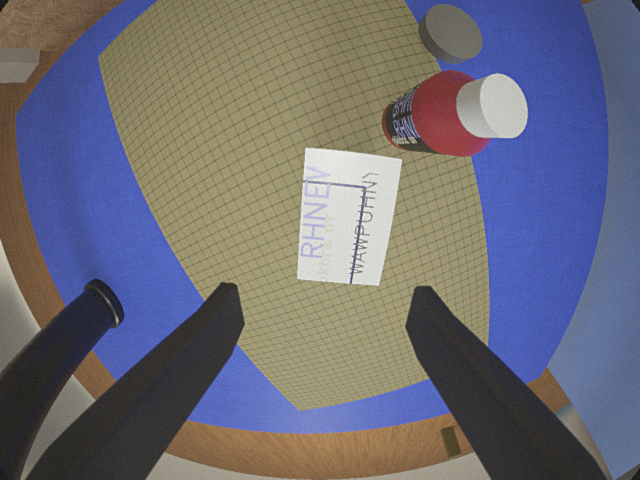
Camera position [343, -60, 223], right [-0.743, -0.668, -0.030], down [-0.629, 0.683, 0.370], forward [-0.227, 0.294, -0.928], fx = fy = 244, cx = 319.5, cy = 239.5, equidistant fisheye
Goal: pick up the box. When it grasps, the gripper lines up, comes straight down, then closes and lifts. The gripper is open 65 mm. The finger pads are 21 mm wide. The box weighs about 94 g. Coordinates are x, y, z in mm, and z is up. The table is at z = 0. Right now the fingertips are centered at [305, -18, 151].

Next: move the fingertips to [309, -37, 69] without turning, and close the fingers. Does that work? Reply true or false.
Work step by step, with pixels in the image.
Open fingertips: [292, 210] and [390, 211]
Their height above the table: 69 mm
Way in: clear.
The fingers overlap it by 24 mm from their tips.
Width at the pads: 52 mm
Once gripped, the pads press on it head-on.
Weight: about 94 g
Center of mass: [342, 203], 1 mm horizontally from the middle of where it's gripped
The pads can hold that.
Answer: true

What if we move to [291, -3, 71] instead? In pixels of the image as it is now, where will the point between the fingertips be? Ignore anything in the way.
[327, 261]

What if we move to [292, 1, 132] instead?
[319, 323]

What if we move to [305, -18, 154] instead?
[325, 316]

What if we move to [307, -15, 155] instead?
[316, 319]

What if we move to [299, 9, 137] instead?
[295, 330]

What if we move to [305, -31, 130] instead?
[346, 262]

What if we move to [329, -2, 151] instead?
[250, 299]

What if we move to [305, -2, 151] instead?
[299, 331]
